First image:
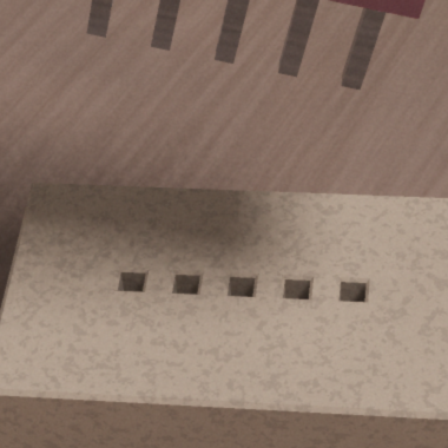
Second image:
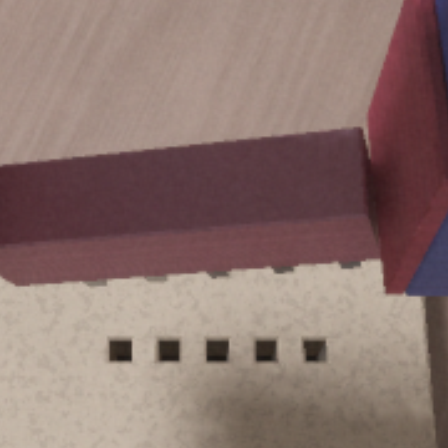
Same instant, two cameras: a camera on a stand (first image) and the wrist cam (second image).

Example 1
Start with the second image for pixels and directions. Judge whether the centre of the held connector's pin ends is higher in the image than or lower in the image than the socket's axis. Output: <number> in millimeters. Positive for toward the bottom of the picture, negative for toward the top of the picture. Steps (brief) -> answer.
Leading end at [220, 268], socket at [217, 350]
Gap along the axis ≈ 44.0 mm
Pushed straight in, it lands at [218, 341]
Its miss has a component of 8.9 px toward the top of the picture
Scale that way ≈ 6.05 px/mm
Offset = 8.9 / 6.05 = 1.5 mm
=> -1.5

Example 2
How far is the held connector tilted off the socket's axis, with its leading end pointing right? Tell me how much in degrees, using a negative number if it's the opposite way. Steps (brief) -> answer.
Leading end at [220, 268]
30 mm back along its center line: [152, 190]
If it were straight, that would be at [224, 183]
The difference has a component of 72.2 px left
At about 10.32 px/mm, that's 72.2 / 10.32 = 7.0 mm
Its top leans asin(7.0 / 30) = 13° that way, so its leading end points right
=> 13

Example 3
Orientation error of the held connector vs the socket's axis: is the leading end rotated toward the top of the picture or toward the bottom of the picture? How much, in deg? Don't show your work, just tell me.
Up, 1°

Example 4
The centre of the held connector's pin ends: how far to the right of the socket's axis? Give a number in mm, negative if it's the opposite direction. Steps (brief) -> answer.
Leading end at [220, 268], socket at [217, 350]
Gap along the axis ≈ 44.0 mm
Pushed straight in, it lands at [218, 341]
Its miss has a component of 0.4 px right
Scale that way ≈ 6.1 px/mm
Offset = 0.4 / 6.1 = 0.1 mm
=> 0.1
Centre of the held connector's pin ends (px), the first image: [224, 55]
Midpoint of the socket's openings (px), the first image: [241, 284]
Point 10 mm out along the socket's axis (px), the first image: [238, 236]
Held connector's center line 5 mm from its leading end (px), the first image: [232, 24]
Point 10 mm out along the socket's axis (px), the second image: [218, 337]
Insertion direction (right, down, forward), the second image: [0.03, 0.35, 0.94]
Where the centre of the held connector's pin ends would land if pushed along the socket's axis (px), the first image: [239, 292]
